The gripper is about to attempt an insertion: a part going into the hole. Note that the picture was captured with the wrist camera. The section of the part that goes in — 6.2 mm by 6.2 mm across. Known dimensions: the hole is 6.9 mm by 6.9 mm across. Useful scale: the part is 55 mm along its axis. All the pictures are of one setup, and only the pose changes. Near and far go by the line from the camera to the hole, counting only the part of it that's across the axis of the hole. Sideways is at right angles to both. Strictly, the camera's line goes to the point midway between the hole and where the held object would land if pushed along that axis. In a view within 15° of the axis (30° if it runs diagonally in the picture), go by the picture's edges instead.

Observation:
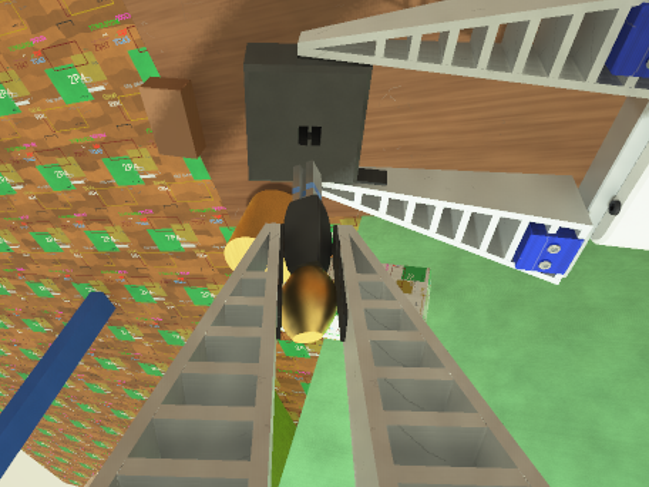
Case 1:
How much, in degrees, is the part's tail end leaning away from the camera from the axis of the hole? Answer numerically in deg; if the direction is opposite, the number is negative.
4.3
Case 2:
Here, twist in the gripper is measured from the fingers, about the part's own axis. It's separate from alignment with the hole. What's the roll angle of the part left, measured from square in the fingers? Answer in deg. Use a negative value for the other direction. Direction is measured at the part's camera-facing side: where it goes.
26.3
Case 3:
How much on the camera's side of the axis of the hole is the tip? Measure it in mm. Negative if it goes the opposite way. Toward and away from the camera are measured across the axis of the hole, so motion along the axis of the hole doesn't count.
-1.0
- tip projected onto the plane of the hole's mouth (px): (306, 138)

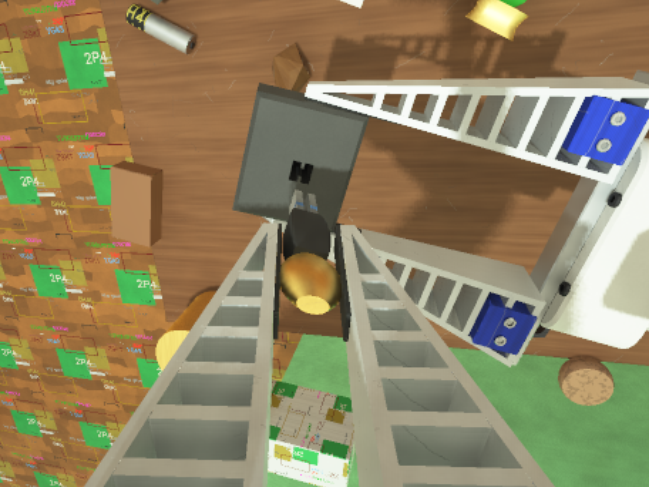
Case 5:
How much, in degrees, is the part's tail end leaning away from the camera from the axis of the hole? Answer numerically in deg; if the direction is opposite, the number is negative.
0.2
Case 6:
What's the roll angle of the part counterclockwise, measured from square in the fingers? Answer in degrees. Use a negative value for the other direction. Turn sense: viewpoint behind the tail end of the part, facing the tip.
-15.5
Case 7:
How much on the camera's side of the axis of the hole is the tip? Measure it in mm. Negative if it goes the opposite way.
-2.3
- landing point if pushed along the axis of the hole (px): (300, 179)

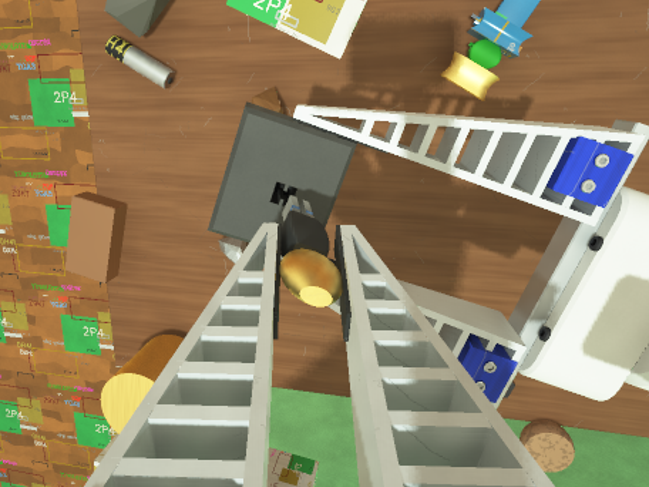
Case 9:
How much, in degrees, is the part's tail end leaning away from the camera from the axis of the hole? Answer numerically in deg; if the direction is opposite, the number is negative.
2.5
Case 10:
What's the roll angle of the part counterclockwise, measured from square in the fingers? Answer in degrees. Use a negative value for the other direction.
-21.8
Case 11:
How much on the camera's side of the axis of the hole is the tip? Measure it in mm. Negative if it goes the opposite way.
-1.8
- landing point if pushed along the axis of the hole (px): (293, 198)

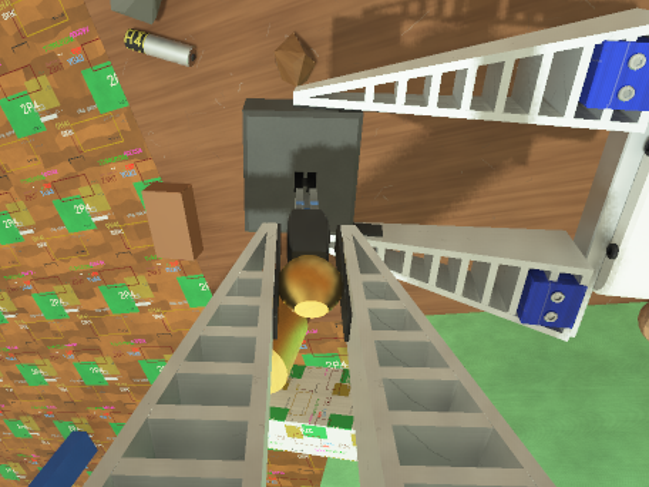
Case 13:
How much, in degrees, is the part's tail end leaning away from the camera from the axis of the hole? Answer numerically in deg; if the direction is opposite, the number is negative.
0.0
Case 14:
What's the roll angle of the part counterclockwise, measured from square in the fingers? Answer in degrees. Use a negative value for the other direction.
0.0
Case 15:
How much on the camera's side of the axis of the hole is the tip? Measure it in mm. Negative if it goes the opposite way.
0.0
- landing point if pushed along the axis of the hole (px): (305, 182)

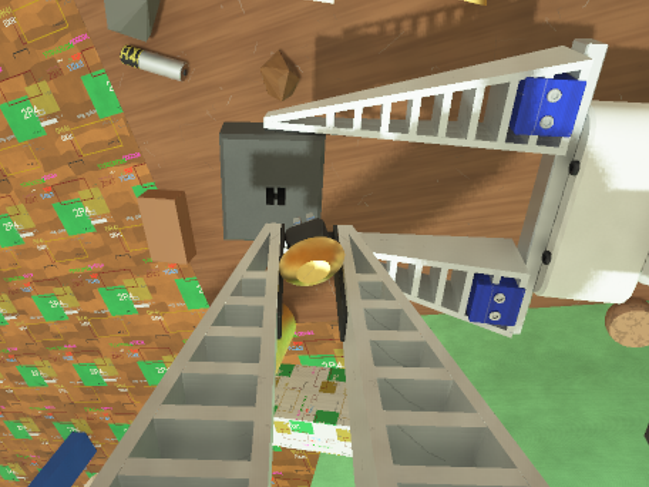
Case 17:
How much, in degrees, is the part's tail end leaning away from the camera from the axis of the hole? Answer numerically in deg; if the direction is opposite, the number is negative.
-17.8
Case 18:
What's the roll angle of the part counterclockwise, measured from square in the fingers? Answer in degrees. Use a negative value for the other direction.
20.7
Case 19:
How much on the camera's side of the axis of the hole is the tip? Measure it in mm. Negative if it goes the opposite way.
4.5
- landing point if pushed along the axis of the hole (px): (304, 185)

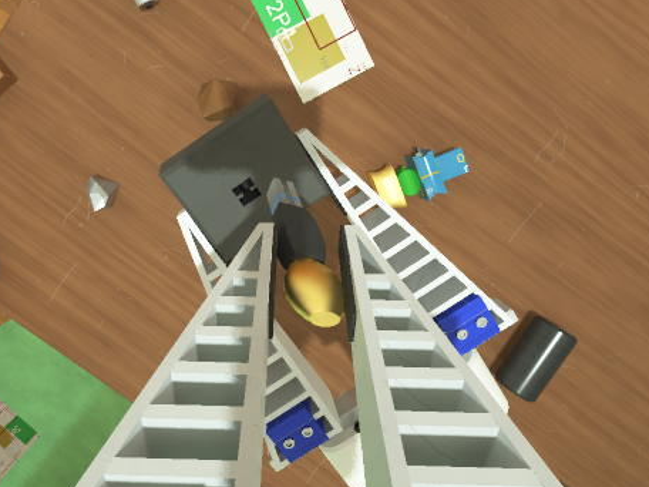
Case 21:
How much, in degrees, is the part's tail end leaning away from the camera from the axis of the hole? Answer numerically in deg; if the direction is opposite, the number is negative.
12.9
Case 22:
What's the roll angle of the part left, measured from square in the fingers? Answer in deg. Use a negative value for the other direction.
-21.0
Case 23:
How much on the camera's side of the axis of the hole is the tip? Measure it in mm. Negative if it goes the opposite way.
0.8
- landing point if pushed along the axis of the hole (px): (273, 177)

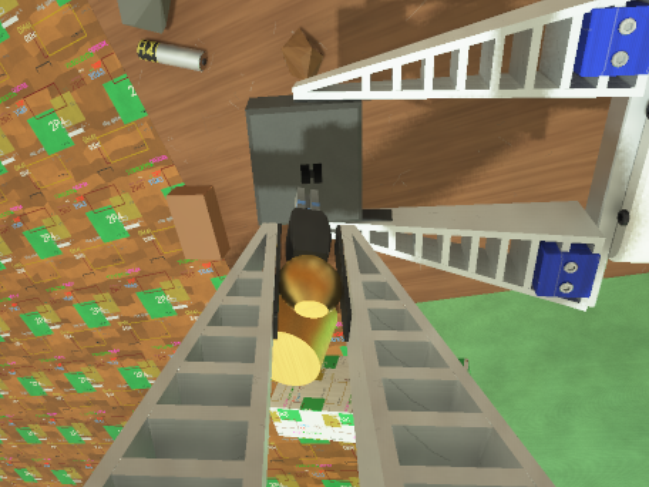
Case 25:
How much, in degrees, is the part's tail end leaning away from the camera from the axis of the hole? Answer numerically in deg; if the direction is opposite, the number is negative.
-0.6
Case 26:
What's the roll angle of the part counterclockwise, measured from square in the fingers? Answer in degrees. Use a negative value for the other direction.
-7.7
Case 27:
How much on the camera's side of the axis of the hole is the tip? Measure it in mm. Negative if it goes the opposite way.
0.0
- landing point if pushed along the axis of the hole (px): (305, 174)

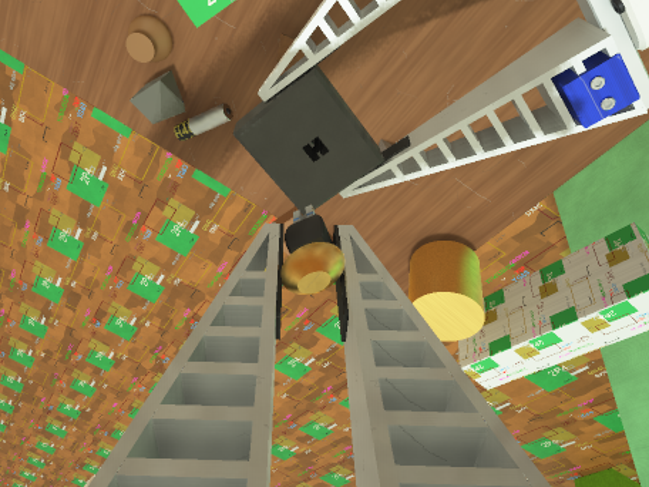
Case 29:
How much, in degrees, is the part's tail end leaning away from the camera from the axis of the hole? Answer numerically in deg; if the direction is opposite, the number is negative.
-13.3
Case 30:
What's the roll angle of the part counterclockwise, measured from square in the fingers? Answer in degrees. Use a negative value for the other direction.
24.5
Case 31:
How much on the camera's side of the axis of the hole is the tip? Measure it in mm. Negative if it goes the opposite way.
-8.8
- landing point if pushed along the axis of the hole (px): (303, 173)
